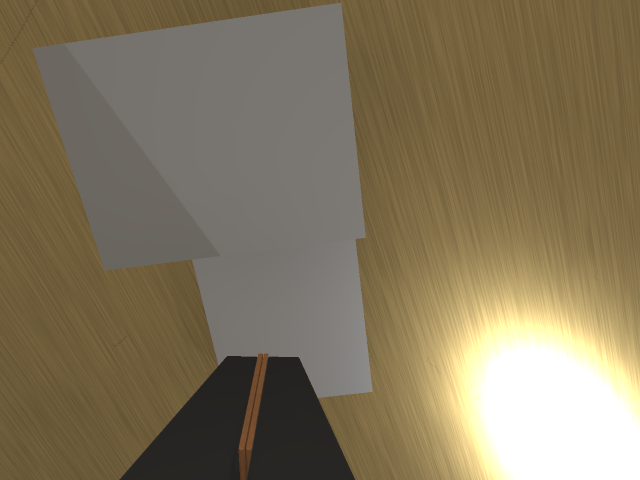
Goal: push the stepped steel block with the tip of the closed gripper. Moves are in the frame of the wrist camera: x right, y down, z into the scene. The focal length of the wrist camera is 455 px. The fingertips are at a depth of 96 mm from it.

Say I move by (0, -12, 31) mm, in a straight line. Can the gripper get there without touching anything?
Yes

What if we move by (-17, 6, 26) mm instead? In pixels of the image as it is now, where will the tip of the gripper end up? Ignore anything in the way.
(214, 377)
